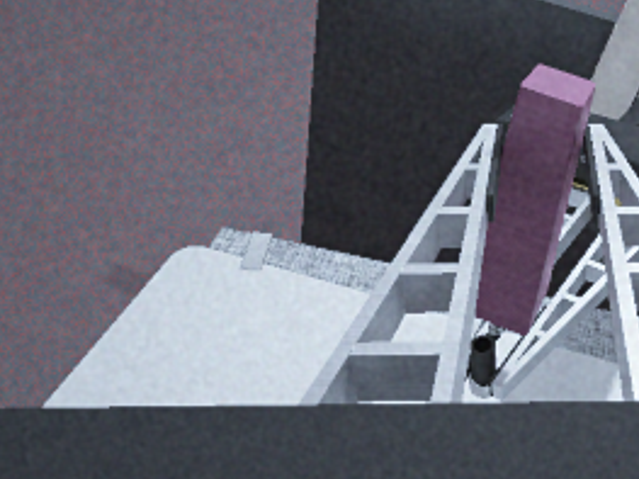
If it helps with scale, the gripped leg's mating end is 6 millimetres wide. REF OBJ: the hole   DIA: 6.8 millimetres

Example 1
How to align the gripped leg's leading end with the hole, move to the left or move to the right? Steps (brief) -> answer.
Tip at x=496, y=330, hole at x=482, y=344
Gap along the axis ≈ 5.6 mm
Pushed straight in, it lands at x=496, y=340
Its miss has a component of 14.4 px to the right
Scale that way ≈ 2.73 px/mm
Offset = 14.4 / 2.73 = 5.3 mm
Answer: left

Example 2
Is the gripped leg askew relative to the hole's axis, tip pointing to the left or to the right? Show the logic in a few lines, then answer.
Tip at x=496, y=330
50 mm back along its center line: x=523, y=225
If it were straight, that would be at x=490, y=223
The difference has a component of 32.9 px to the right
At about 3.09 px/mm, that's 32.9 / 3.09 = 10.6 mm
Its tail end leans asin(10.6 / 50) = 12° that way, so its tip points to the left
Answer: left
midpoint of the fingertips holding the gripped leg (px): x=543, y=136
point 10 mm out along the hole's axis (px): x=481, y=326
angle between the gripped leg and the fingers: 85°
